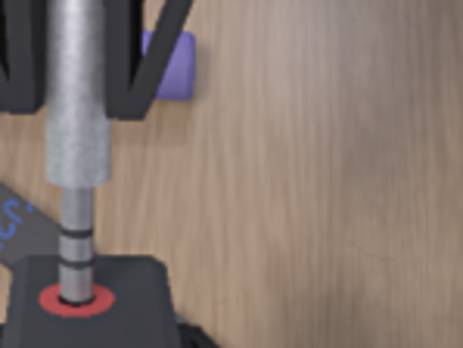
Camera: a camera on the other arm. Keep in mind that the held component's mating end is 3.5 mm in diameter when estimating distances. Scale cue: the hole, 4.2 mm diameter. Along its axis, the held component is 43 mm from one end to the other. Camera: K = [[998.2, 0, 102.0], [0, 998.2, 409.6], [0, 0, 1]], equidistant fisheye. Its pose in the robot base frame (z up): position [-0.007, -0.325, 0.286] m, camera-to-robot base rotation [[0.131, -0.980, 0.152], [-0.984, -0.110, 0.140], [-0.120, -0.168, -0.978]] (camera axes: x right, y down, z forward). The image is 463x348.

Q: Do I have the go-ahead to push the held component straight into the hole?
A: Yes. It's lined up and straight, so push it straight in.
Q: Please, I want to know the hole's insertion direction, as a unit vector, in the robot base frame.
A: [-0.74, 0.00, -0.67]
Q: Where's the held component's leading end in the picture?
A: [77, 297]
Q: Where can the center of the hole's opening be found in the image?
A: [76, 298]
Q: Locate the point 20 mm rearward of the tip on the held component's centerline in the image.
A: [79, 120]
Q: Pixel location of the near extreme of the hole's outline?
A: [76, 307]
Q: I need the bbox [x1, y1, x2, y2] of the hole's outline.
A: [57, 290, 95, 307]
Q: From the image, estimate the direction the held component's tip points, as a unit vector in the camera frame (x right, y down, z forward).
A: [-0.02, 0.84, 0.55]
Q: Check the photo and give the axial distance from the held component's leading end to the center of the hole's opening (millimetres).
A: 0.2
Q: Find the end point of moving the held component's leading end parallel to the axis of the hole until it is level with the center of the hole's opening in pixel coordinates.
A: [77, 299]
